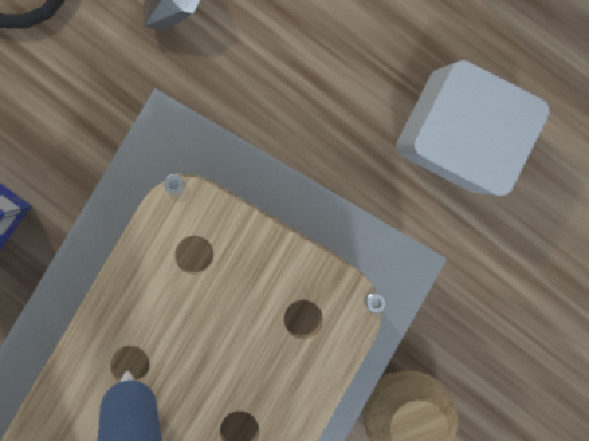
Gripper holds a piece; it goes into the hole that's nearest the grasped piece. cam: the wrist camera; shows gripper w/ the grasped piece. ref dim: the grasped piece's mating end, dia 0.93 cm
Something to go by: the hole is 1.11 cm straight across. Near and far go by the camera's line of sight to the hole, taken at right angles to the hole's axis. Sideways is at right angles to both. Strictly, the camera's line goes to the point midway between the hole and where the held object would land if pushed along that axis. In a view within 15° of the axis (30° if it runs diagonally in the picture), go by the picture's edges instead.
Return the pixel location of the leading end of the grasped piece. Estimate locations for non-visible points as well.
(127, 374)

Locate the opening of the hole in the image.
(129, 365)

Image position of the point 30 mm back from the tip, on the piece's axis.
(129, 427)

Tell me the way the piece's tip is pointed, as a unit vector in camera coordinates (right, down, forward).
[-0.16, 0.03, 0.99]

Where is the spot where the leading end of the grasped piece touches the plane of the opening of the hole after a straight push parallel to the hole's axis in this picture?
(129, 368)

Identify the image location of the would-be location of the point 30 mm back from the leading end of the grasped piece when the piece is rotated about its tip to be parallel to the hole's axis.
(108, 426)

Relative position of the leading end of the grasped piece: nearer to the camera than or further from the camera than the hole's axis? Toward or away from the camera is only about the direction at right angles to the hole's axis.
further

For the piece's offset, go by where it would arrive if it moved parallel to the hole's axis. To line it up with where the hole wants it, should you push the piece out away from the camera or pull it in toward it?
Pull in
